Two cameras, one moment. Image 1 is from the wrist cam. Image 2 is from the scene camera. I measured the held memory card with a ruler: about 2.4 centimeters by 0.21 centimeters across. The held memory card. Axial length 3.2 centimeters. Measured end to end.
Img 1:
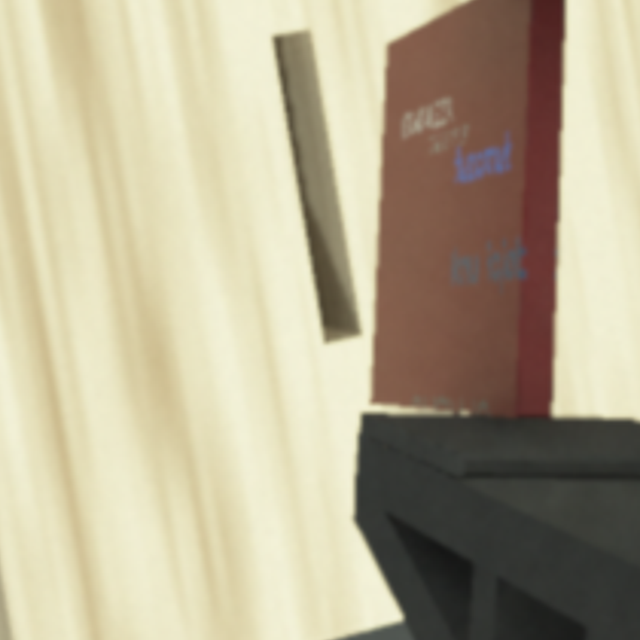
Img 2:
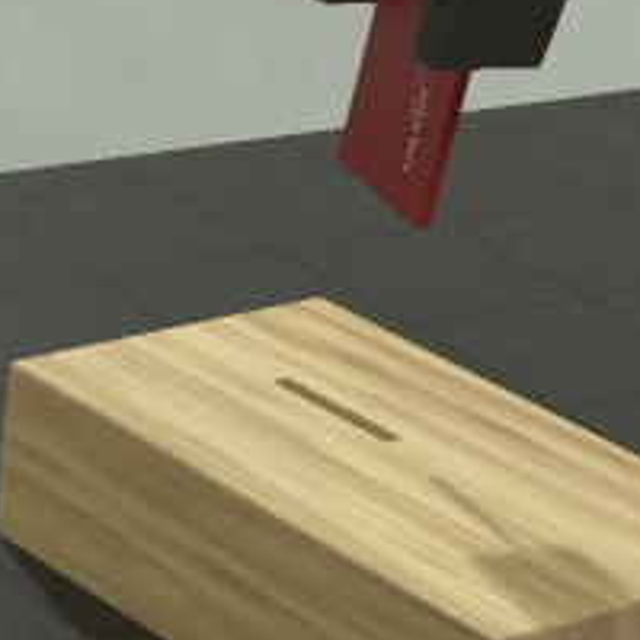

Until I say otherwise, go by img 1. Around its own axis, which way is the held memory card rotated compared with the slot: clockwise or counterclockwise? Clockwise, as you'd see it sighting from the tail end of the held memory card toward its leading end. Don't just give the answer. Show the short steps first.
Across its leading end, its midline runs from [384, 405] to [400, 45]
Matched to the slot, that would run from [427, 400] to [357, 47]
So it's rolled about 14° clockwise
=> clockwise
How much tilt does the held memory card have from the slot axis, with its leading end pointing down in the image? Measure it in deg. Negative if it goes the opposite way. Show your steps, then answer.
Leading end at [392, 223]
30 mm back along its center line: [531, 191]
If it were straight, that would be at [559, 238]
The difference has a component of 44.7 px up in the image
At about 18.57 px/mm, that's 44.7 / 18.57 = 2.4 mm
Its tail end leans asin(2.4 / 30) = 5° that way, so its leading end points down in the image
=> 5
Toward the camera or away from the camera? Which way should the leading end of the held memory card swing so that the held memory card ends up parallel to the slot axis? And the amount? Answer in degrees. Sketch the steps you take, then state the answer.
Leading end at [392, 223]
30 mm back along its center line: [531, 191]
If it were straight, that would be at [559, 238]
The difference has a component of 30.2 px toward the camera
At about 17.24 px/mm, that's 30.2 / 17.24 = 1.8 mm
Its tail end leans asin(1.8 / 30) = 3° that way, so its leading end points away from the camera
=> toward, 3 degrees
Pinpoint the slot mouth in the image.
[317, 186]
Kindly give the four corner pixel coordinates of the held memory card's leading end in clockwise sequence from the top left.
[385, 44], [415, 46], [399, 405], [368, 405]
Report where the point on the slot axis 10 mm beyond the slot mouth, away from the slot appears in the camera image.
[352, 187]
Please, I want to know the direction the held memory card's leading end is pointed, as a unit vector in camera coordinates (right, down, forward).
[-0.36, 0.13, 0.93]
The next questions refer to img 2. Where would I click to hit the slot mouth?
[335, 409]
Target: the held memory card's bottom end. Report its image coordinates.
[381, 193]
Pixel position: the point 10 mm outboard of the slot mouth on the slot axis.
[346, 343]
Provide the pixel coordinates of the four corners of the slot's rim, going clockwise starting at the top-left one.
[270, 380], [287, 377], [403, 438], [386, 442]
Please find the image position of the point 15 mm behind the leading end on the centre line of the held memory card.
[408, 90]
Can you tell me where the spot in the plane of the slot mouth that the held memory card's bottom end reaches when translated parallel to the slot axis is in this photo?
[348, 401]
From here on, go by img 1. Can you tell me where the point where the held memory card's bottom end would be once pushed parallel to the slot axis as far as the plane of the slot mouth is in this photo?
[274, 212]
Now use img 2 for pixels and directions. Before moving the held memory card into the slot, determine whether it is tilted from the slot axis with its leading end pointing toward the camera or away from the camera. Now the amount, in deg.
away, 2 degrees
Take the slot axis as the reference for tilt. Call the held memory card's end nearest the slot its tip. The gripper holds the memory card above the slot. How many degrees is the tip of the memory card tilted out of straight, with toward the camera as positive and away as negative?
-2°
